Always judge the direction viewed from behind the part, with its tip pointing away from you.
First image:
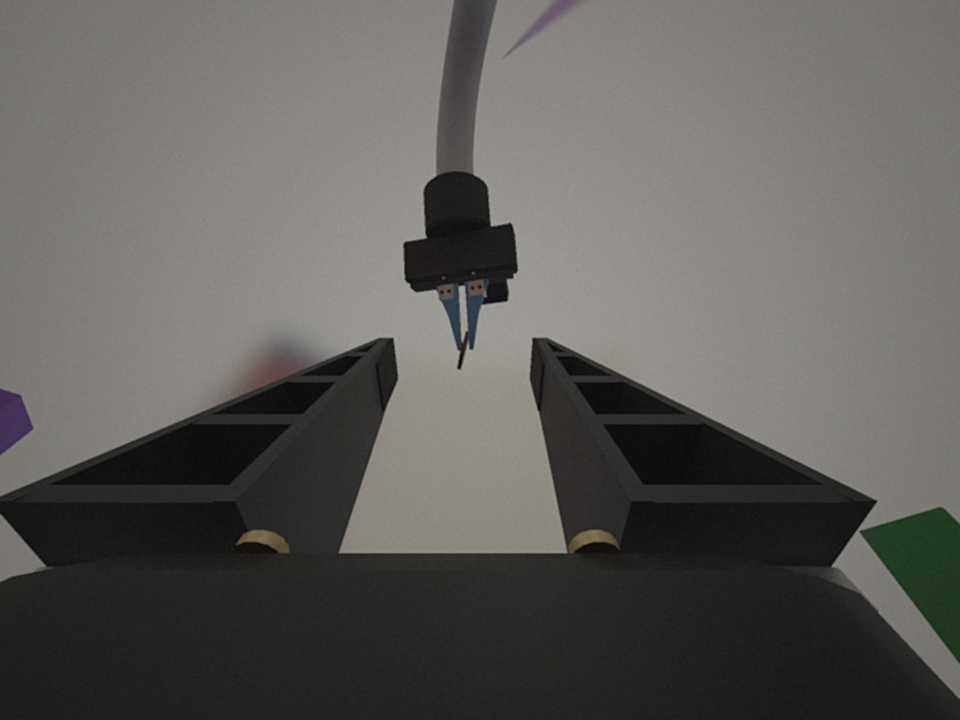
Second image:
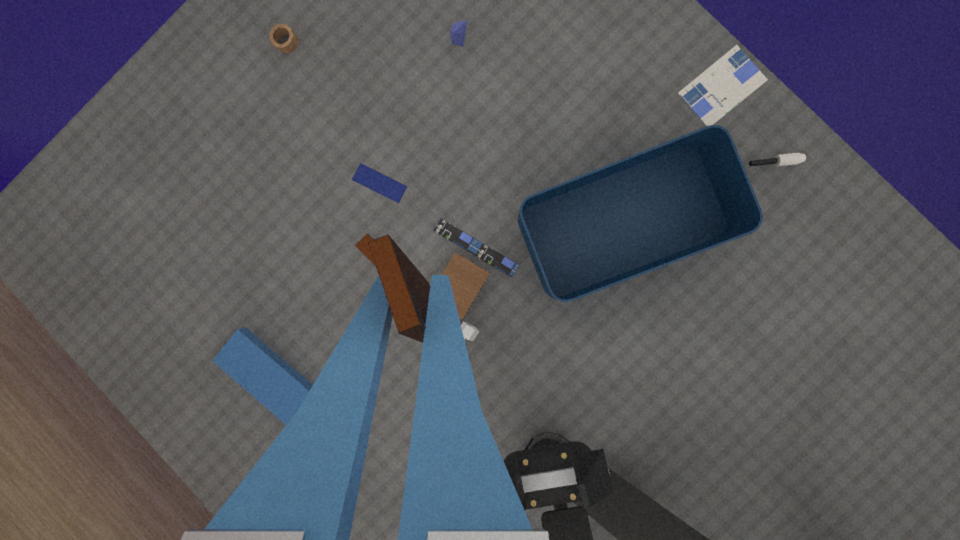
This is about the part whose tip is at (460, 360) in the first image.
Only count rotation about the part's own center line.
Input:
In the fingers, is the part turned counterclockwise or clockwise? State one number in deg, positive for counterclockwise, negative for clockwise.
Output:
21
